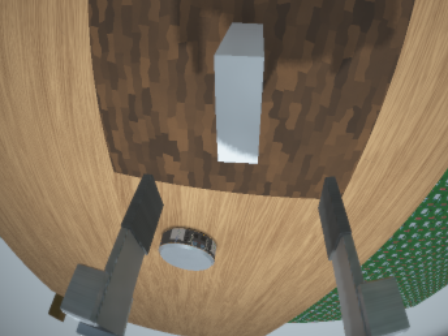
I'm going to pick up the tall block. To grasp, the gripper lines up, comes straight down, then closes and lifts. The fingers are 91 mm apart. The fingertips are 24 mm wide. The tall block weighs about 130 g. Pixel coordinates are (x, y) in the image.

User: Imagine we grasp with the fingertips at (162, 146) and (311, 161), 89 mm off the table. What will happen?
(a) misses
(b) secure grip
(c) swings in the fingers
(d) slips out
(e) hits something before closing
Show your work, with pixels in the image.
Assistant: Way in: clear.
Between the pads: nothing. They close 3 mm short of it.
Answer: a
